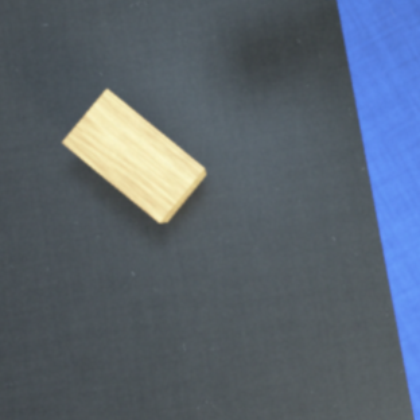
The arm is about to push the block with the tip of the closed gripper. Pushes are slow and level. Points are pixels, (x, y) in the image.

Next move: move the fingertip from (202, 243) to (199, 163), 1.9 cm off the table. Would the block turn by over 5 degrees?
Yes
